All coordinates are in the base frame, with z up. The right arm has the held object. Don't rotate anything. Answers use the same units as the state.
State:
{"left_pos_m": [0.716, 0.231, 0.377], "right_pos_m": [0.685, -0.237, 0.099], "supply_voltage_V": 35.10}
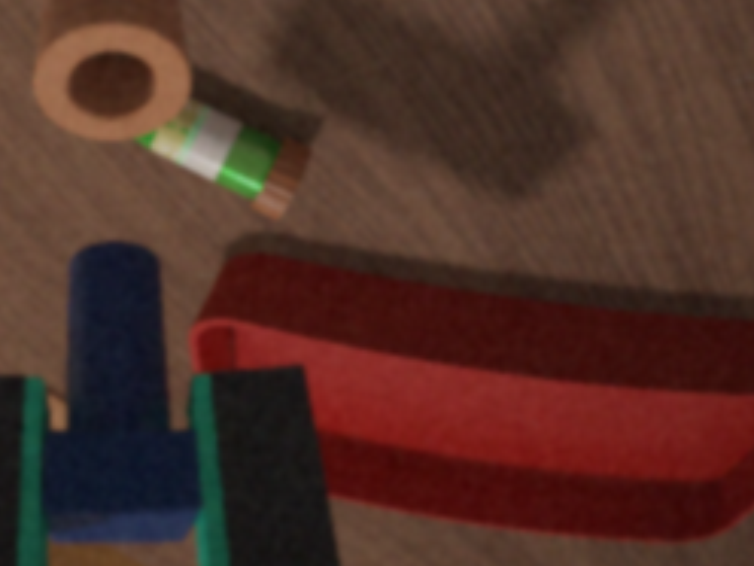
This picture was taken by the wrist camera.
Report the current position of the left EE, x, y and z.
[0.716, 0.231, 0.377]
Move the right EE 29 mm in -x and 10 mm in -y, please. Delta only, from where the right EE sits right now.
[-0.029, -0.010, 0.000]
